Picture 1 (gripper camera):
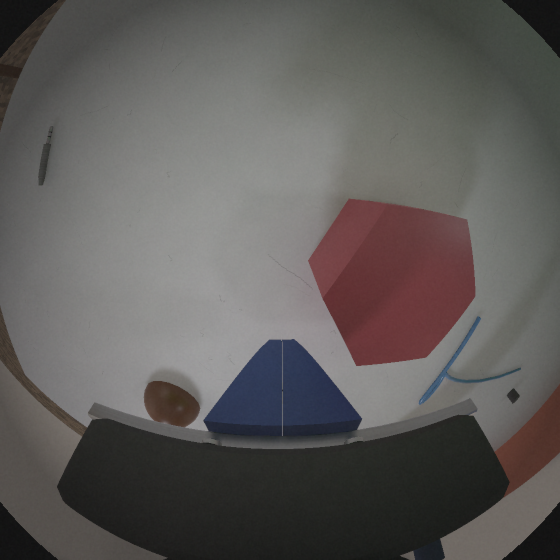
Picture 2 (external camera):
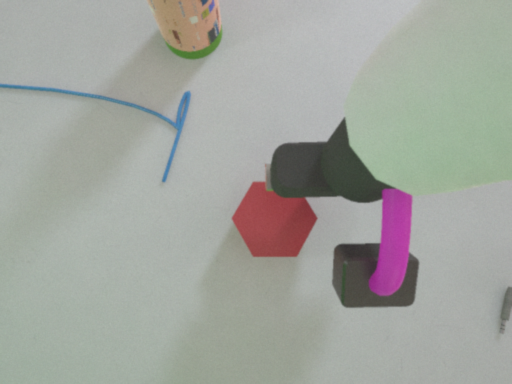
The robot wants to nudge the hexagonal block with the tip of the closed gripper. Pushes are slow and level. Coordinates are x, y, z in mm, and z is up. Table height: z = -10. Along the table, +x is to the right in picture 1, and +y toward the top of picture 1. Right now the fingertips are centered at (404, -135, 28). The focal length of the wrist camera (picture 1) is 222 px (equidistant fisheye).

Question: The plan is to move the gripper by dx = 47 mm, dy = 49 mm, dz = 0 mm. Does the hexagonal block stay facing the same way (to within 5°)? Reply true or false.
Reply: false
